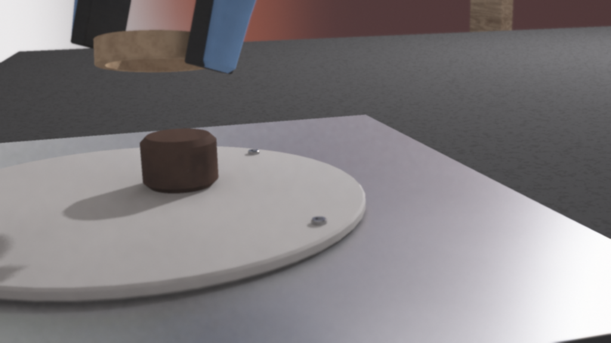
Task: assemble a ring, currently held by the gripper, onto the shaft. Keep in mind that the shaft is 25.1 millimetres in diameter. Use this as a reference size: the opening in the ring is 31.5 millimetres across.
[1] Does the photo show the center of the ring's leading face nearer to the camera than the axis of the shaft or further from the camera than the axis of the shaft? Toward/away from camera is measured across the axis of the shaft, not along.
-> Nearer
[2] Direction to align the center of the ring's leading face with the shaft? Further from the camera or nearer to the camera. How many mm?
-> Further, 6 mm
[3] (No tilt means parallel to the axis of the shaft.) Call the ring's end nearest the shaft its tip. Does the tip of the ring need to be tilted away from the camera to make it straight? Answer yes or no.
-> yes
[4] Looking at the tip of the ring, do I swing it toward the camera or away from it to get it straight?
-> Away
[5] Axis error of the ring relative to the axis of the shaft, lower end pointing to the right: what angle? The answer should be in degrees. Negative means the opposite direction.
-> -2
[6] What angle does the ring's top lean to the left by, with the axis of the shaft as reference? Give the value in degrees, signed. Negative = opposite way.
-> -2
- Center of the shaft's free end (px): (177, 134)
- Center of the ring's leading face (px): (156, 65)
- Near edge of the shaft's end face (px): (178, 141)
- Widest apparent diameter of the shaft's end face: 65 px
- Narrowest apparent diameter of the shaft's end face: 13 px
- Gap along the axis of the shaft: 24 mm
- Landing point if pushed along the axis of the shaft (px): (162, 139)
